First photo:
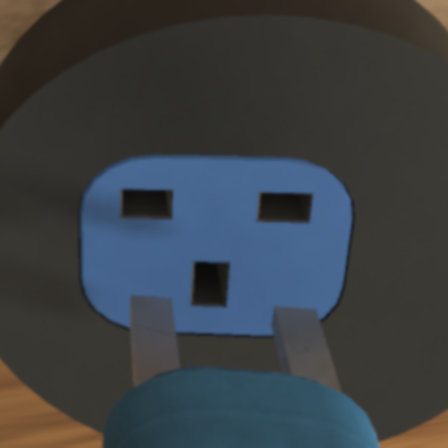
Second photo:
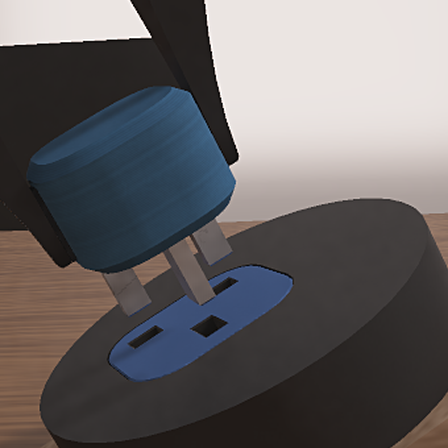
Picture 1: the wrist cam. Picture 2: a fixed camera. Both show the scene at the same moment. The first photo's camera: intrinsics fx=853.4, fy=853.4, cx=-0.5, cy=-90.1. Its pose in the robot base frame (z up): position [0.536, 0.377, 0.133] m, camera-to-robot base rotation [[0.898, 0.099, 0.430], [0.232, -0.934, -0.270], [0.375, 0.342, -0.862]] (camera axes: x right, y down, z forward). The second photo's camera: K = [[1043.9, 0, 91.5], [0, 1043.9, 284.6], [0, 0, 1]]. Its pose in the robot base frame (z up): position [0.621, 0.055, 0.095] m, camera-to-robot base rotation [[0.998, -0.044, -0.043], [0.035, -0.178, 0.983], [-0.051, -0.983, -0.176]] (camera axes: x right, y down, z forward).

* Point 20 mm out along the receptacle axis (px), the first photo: (231, 354)
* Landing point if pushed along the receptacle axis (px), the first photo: (205, 300)
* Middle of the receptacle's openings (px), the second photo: (196, 319)
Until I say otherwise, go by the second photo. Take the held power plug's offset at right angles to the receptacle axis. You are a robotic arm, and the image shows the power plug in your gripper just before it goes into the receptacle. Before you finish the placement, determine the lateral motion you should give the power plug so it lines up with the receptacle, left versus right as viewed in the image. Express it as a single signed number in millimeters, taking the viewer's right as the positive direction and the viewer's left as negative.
-2.1 mm
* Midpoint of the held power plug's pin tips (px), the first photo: (214, 352)
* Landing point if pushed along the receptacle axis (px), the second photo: (213, 330)
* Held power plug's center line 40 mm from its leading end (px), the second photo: (104, 133)
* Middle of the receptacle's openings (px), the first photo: (212, 250)
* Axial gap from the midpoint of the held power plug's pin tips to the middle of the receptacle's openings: 10.3 mm
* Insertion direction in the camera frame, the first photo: [0.09, -0.39, 0.92]
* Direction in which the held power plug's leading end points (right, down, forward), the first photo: [0.09, -0.39, 0.92]
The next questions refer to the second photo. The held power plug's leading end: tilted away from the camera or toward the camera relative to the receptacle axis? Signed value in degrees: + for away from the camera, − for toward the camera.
0.0
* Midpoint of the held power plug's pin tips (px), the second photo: (192, 291)
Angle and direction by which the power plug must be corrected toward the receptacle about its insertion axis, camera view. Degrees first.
3.3° counterclockwise
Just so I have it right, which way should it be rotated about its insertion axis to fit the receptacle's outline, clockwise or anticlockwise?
Anticlockwise
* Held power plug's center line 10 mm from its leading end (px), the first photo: (223, 410)
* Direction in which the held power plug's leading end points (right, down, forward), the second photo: [0.49, 0.83, 0.27]
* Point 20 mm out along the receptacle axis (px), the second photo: (156, 247)
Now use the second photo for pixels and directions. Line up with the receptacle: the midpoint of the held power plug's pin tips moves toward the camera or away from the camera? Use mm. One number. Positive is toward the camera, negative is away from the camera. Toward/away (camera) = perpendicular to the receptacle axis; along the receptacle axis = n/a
-11.0
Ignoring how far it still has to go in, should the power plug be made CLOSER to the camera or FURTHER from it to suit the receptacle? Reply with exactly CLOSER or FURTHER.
FURTHER
